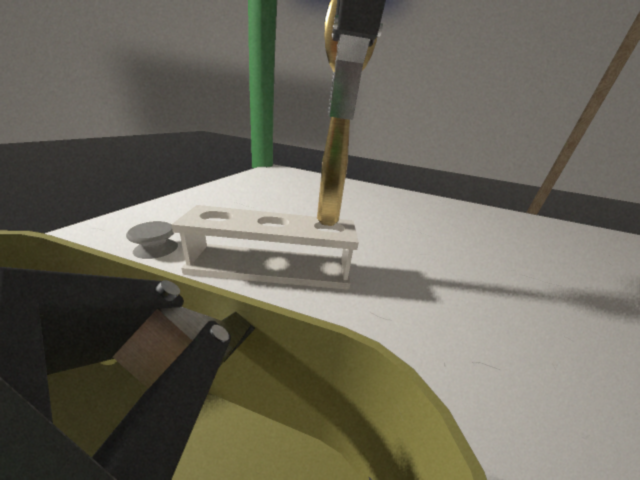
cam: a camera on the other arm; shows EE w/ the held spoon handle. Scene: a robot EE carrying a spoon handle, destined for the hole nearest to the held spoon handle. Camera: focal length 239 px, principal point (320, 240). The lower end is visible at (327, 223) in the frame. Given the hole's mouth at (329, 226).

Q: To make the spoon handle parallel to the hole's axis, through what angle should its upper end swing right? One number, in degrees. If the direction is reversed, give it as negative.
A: 0

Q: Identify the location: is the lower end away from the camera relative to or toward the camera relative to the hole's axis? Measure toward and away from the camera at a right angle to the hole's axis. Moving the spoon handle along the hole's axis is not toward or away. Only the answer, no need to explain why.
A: Away

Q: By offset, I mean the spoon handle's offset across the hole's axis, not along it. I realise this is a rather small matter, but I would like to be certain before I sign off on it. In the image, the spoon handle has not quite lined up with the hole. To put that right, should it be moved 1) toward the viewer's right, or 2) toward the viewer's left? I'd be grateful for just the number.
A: 1

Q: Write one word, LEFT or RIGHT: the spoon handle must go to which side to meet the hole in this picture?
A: RIGHT
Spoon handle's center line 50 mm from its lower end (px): (336, 154)
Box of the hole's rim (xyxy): [314, 221, 344, 232]
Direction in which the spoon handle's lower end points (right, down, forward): [-0.10, 0.87, 0.49]
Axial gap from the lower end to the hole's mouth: 0.1 mm
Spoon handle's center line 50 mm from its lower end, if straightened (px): (336, 154)
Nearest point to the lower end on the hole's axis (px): (329, 226)
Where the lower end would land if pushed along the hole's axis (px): (327, 224)
